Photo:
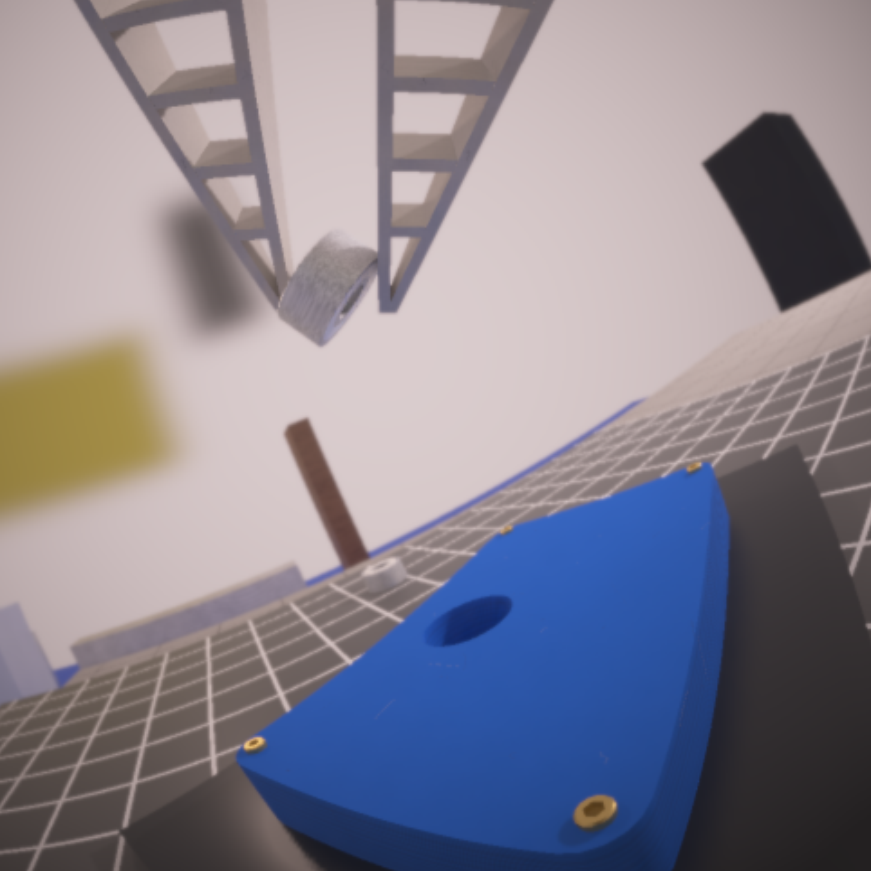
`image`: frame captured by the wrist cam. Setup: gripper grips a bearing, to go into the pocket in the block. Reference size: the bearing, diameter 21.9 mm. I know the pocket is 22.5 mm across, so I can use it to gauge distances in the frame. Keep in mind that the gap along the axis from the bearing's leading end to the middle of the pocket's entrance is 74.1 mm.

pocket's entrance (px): (467, 619)
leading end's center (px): (351, 301)
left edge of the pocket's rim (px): (422, 638)
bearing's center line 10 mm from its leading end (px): (311, 274)
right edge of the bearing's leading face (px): (383, 258)
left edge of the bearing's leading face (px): (319, 347)
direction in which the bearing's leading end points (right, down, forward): [0.82, 0.57, -0.05]
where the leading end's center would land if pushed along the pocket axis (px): (503, 638)
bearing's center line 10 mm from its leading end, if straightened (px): (332, 258)
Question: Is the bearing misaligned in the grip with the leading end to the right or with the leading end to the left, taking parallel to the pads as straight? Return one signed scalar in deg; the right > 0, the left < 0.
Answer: 55.0
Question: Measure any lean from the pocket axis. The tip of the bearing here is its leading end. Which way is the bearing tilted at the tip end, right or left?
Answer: Right
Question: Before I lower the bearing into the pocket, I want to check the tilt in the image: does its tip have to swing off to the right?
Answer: No
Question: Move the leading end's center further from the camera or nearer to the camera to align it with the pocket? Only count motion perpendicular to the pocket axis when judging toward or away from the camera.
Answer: further
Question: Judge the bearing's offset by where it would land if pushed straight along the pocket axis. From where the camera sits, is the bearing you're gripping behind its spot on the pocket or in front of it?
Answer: In front
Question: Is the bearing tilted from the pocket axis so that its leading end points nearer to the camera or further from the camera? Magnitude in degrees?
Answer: 4.9° further
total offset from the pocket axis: 18 mm
